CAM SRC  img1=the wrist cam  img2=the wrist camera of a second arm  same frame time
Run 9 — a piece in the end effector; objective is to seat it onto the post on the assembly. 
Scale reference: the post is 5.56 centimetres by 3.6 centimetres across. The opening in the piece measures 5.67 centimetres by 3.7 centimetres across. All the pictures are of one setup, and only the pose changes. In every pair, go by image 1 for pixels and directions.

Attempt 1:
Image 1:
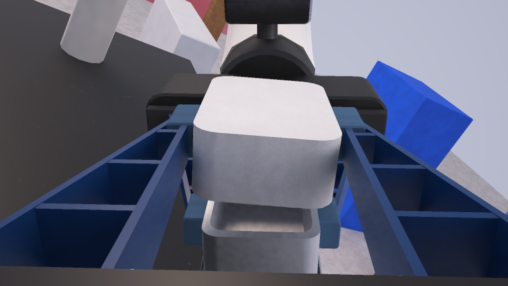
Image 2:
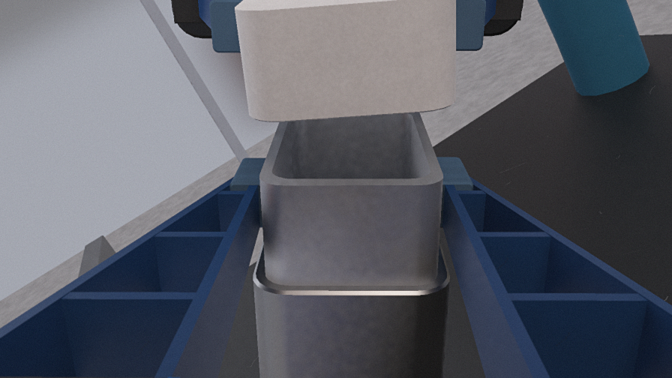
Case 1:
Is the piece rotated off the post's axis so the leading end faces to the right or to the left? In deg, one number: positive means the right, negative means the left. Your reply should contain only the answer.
-4
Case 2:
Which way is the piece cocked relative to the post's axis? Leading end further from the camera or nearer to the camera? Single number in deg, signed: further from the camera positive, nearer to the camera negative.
-1
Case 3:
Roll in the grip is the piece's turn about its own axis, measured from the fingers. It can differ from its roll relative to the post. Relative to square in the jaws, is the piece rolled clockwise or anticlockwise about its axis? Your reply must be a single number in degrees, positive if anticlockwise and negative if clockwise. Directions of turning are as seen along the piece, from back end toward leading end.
0
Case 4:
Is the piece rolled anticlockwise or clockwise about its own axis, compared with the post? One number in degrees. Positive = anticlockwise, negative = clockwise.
0
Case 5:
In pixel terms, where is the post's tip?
[262, 191]
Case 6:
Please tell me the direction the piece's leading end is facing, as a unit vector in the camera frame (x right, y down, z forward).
[-0.07, 0.93, 0.37]

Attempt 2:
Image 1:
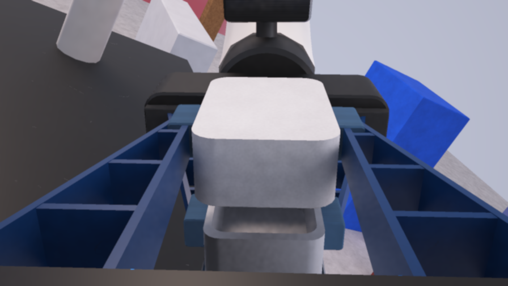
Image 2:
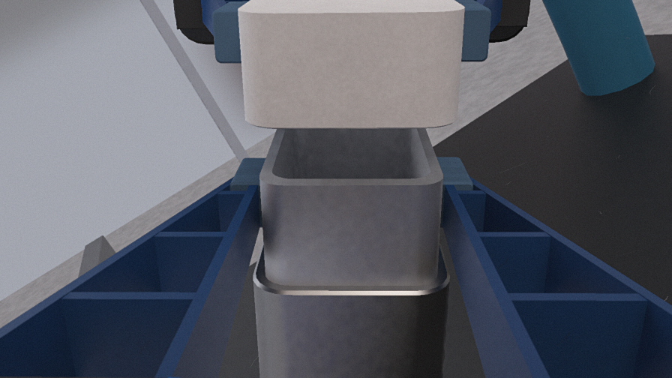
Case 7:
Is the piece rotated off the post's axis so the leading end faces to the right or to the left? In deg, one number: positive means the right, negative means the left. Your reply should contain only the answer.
0
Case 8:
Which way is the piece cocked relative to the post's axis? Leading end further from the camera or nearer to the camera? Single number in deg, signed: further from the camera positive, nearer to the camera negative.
0
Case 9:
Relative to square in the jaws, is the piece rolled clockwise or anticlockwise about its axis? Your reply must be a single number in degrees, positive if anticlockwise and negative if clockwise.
0
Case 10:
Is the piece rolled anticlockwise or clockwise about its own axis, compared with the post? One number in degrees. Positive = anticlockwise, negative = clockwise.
0
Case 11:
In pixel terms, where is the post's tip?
[264, 192]
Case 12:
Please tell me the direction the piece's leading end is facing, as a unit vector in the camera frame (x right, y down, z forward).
[-0.01, 0.92, 0.39]

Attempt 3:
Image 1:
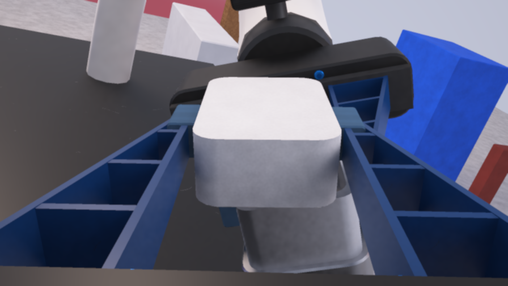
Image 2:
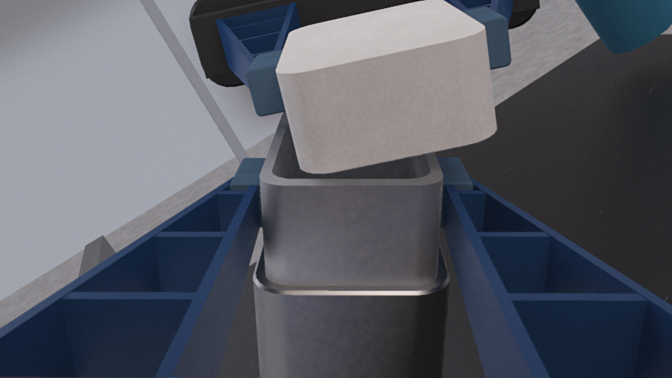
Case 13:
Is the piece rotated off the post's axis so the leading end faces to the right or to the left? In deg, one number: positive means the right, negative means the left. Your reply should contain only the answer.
-11
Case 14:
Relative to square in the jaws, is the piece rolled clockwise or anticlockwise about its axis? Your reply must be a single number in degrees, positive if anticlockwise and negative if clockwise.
1
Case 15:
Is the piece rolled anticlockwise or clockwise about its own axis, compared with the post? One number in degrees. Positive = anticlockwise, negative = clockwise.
2
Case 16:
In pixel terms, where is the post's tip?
[291, 161]
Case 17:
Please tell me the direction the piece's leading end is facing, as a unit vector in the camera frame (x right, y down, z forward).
[-0.01, 0.92, 0.39]

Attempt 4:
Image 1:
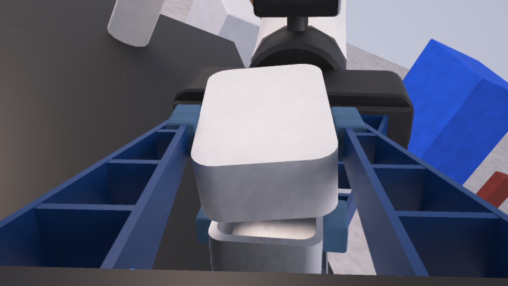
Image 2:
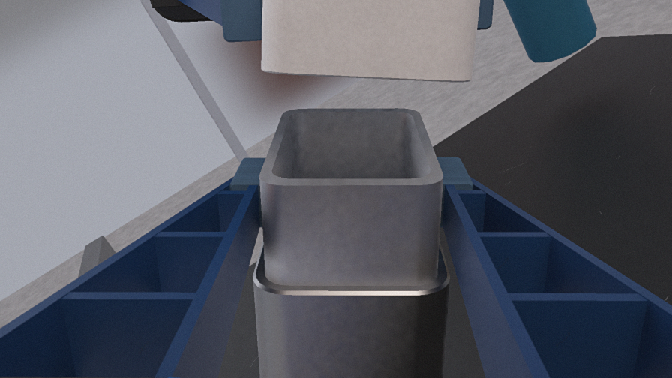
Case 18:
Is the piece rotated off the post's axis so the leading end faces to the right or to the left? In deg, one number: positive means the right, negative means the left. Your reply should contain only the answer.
4
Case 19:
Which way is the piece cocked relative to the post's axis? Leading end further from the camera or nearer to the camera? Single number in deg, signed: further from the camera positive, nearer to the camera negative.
8
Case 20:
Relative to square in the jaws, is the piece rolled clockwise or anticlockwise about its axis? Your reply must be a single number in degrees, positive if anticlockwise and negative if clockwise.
1
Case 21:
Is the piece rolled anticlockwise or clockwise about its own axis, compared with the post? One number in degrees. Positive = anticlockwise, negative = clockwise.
6
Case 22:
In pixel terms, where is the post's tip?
[272, 194]
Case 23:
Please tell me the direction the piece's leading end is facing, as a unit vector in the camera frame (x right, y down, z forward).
[0.10, 0.83, 0.54]
